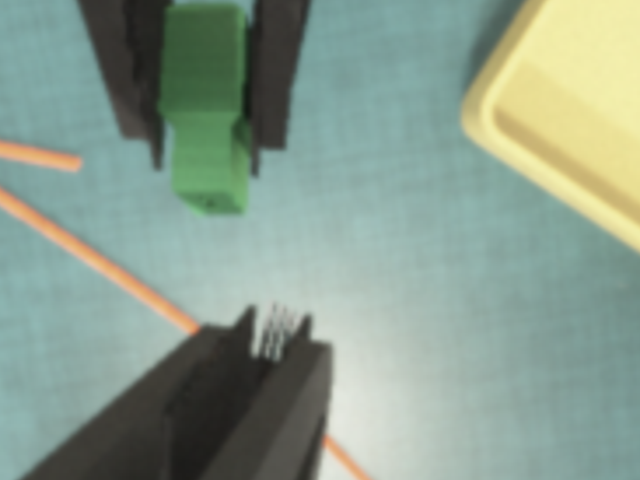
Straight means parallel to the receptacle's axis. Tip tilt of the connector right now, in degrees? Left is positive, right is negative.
-11°
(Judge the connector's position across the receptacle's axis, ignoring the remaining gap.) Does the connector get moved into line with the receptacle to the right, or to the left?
left
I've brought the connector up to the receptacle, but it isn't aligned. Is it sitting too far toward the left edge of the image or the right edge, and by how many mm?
The right edge, 11 mm
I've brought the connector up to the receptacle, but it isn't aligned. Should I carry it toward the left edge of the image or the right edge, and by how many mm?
The left edge, 11 mm
